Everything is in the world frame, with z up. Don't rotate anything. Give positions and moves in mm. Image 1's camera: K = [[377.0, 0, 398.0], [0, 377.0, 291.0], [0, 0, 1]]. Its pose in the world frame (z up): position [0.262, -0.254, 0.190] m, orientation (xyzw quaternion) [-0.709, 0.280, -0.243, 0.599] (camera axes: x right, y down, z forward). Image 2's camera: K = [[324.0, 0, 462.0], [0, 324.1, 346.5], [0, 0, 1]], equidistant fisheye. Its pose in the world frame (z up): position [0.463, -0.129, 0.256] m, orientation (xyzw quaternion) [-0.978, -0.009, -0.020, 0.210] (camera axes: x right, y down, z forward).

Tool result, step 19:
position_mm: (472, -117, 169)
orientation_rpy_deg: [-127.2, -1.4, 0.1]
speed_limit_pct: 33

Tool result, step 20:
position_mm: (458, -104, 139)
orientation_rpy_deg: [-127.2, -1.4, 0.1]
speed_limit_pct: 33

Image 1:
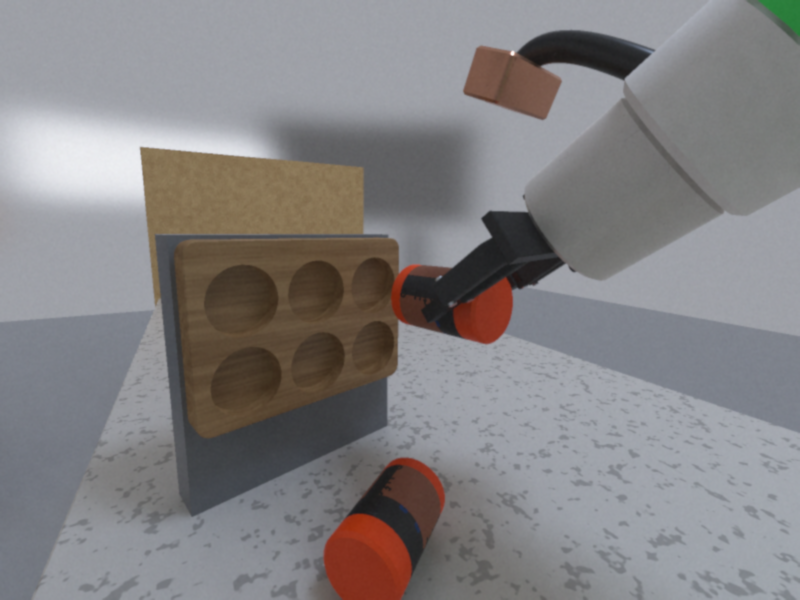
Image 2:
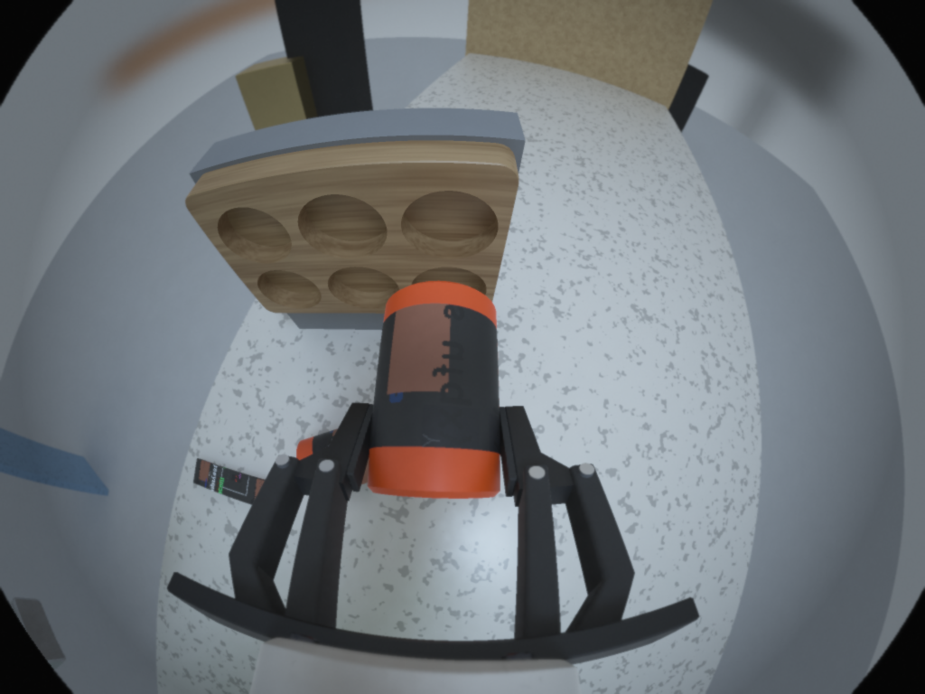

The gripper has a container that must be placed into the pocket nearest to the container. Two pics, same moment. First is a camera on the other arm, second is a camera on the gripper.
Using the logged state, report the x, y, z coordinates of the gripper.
(458, -104, 139)
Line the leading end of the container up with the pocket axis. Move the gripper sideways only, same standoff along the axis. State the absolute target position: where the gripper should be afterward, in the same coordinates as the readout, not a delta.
(460, -104, 140)
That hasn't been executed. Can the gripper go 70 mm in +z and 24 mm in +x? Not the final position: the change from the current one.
(24, 0, 70)
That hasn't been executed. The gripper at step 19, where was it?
(472, -117, 169)
